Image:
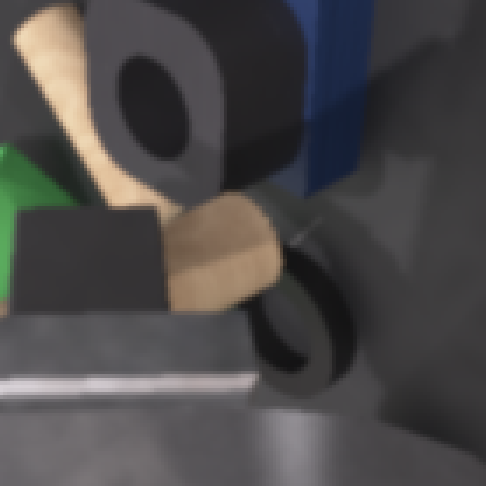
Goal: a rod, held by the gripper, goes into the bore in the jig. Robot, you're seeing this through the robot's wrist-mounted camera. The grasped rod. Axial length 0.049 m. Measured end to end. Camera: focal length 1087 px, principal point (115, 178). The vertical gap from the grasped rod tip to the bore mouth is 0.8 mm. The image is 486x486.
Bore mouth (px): (152, 108)
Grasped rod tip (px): (251, 237)
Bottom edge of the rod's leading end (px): (269, 278)
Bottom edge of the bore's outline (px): (176, 159)
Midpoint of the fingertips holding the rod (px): (88, 283)
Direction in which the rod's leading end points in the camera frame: [0.82, -0.36, 0.44]
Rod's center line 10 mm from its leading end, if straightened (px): (201, 264)
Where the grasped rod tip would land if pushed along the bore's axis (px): (254, 235)
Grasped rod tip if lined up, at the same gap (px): (148, 110)
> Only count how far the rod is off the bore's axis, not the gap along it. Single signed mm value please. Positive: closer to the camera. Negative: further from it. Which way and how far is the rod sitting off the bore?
10
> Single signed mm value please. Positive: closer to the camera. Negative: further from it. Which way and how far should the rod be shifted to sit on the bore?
-10
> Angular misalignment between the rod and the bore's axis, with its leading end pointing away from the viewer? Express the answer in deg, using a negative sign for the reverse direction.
-5.3
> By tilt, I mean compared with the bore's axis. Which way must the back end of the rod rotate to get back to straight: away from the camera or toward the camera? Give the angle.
Toward the camera, 5.3°
